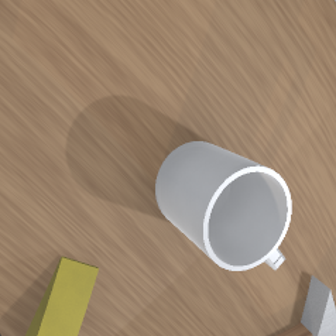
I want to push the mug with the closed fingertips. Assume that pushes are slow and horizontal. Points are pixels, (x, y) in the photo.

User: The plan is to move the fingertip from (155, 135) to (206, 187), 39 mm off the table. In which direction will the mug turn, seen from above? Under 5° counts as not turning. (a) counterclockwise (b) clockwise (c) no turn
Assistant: c
